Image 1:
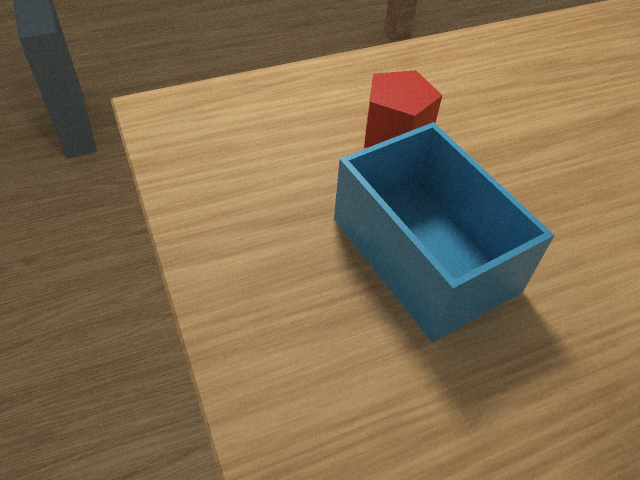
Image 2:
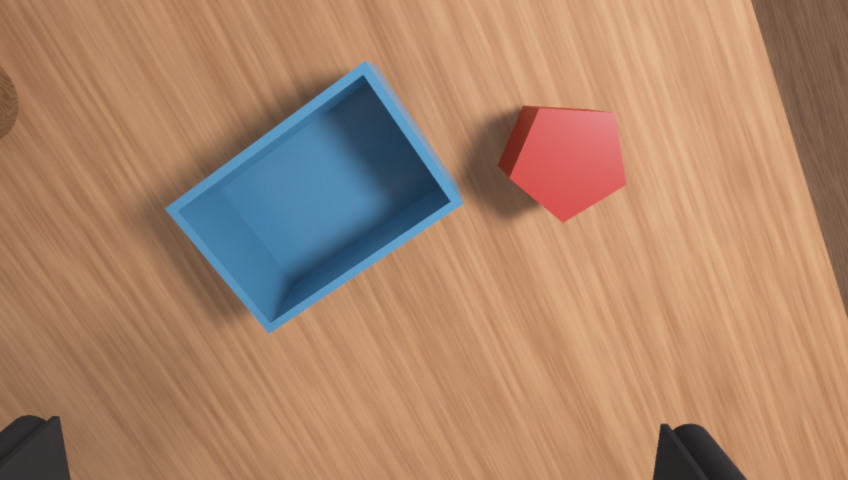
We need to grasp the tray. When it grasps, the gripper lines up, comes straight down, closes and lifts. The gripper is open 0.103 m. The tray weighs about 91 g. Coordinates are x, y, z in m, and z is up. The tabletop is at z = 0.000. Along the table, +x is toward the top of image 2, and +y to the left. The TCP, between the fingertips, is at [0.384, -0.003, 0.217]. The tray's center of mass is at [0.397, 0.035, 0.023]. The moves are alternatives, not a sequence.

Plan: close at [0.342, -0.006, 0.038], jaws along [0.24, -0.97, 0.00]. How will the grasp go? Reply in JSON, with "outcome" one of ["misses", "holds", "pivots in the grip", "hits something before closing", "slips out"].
{"outcome": "misses"}

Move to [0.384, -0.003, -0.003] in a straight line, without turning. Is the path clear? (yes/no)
no

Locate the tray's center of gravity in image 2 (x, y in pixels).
[326, 192]

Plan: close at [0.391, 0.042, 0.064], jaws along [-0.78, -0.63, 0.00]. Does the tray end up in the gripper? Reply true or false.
false

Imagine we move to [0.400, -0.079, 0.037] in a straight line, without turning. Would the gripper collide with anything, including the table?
Yes

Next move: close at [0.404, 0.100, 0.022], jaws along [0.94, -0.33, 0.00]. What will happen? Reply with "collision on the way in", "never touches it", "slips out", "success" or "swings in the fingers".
slips out

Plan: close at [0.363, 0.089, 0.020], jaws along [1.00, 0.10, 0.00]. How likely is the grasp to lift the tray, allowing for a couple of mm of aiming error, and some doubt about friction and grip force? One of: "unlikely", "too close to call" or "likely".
unlikely

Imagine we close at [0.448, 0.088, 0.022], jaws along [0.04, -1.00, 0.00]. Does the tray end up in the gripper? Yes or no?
No

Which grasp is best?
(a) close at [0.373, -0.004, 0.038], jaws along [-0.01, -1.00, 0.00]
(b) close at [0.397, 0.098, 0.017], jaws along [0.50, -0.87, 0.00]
(a)

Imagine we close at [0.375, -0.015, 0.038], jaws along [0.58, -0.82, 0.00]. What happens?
A finger hits the pentagonal block on the way in.
